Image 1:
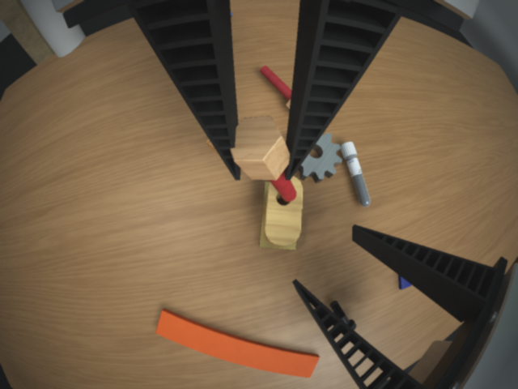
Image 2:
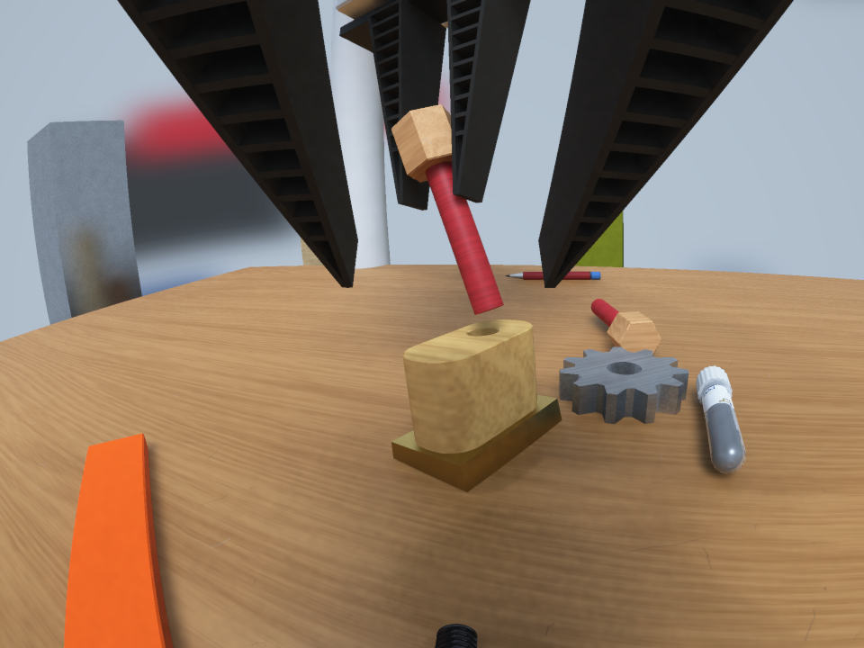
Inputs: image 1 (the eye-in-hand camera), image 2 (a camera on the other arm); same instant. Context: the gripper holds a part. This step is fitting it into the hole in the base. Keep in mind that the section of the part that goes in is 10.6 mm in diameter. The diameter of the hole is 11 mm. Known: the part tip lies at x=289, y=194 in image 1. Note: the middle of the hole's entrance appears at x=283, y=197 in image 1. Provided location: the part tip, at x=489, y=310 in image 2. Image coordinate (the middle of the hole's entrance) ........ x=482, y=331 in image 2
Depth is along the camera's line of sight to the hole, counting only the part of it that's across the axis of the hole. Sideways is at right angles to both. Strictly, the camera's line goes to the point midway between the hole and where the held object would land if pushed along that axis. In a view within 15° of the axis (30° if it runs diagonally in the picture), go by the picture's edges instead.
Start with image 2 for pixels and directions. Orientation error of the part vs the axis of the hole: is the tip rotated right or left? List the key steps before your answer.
Tip at x=489, y=310
50 mm back along its center line: x=442, y=177
If it were straight, that would be at x=473, y=163
The difference has a component of 33.2 px left
At about 2.9 px/mm, that's 33.2 / 2.9 = 11.4 mm
Its rear end leans asin(11.4 / 50) = 13° that way, so its tip points right
So: right

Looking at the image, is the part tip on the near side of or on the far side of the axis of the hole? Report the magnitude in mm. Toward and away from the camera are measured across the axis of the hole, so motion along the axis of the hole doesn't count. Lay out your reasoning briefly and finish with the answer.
Image 2: tip at x=489, y=310, hole at x=482, y=331
Image 1: tip at x=289, y=194, hole at x=283, y=197
Let g be the gap along the axis, d the offset away from image 2's camera, and s the offset to the right in image 2
s ≈ 2.9 mm
In image 2 it looks 7.1 mm out along the axis: 0.97 g + 0.24 d = 7.1
In image 1 it looks 2.2 mm across the axis (right is positive): -0.88 d + 0.48 s = 2.2
Solving: g = 7.5 mm, d = -0.9 mm
So: near side, 0.9 mm

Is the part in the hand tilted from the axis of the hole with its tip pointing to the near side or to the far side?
near side

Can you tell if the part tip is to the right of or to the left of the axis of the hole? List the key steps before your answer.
Tip at x=489, y=310, hole at x=482, y=331
Gap along the axis ≈ 7.6 mm
Pushed straight in, it lands at x=491, y=331
Its miss has a component of 8.4 px right
Scale that way ≈ 2.88 px/mm
Offset = 8.4 / 2.88 = 2.9 mm
So: right
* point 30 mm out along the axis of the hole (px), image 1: x=289, y=186
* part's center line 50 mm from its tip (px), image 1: x=269, y=163
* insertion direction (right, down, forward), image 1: [-0.01, 0.24, 0.97]
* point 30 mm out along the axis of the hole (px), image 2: x=473, y=245
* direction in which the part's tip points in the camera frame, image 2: [0.32, 0.95, -0.06]
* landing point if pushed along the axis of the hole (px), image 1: x=287, y=196

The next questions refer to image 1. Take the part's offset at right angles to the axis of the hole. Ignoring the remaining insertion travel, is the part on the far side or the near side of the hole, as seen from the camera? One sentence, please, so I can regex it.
It is on the far side.
